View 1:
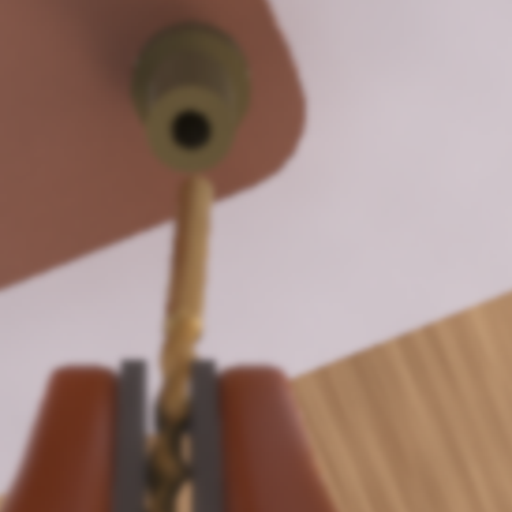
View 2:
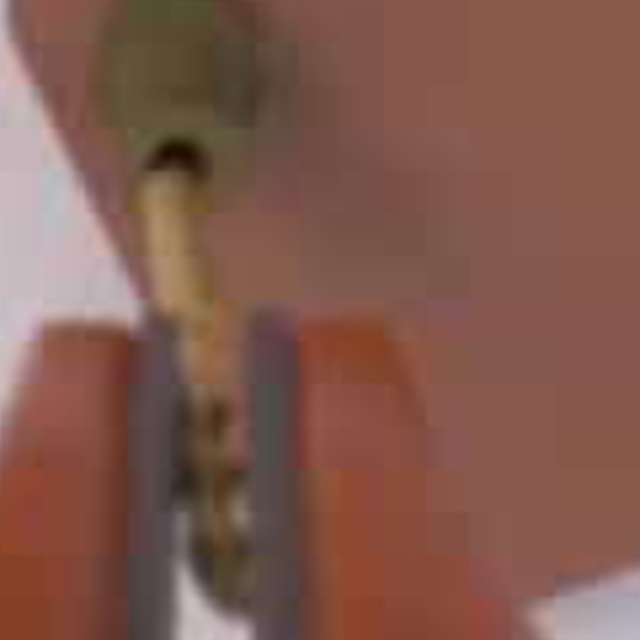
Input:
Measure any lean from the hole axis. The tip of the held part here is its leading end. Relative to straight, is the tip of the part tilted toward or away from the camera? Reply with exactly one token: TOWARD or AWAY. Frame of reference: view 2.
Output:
AWAY

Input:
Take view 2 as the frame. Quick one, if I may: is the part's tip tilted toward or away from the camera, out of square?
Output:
Away

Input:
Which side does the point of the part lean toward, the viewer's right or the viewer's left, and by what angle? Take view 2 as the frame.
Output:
The viewer's left, 2°

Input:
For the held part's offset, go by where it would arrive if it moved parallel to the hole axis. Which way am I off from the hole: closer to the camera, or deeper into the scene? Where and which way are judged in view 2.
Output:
Closer to the camera.

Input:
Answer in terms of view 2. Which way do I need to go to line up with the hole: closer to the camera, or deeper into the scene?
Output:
Deeper into the scene.
